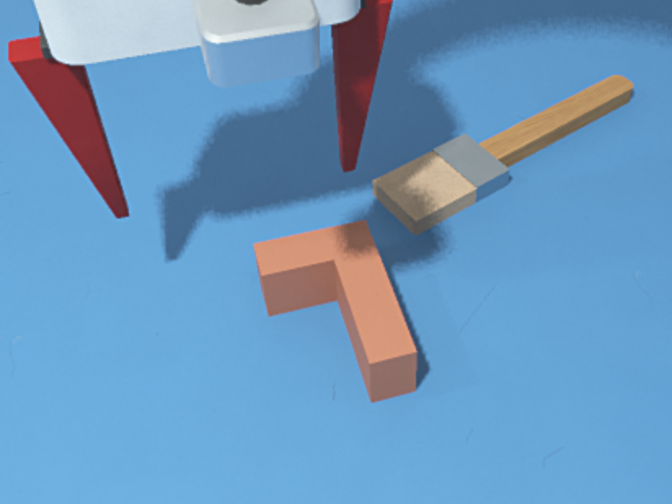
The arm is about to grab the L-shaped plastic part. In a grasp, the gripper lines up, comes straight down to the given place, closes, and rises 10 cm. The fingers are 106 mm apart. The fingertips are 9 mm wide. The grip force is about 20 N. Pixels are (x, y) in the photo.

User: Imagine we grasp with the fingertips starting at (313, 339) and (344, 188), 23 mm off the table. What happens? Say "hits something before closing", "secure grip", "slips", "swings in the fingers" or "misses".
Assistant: secure grip
